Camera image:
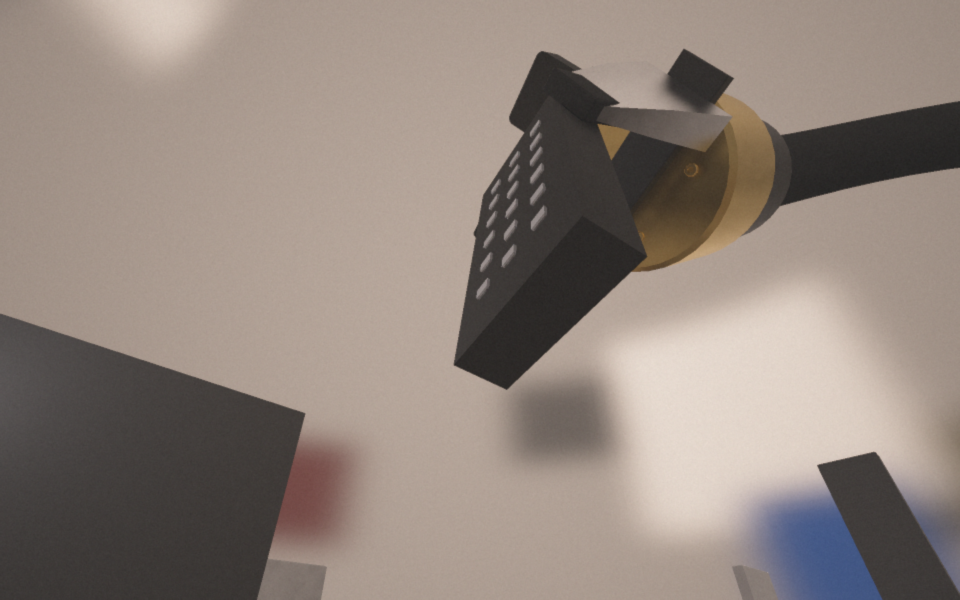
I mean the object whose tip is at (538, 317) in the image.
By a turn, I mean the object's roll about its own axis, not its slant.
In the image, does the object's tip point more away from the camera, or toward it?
toward

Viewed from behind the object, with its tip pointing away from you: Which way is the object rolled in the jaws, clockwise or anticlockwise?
anticlockwise
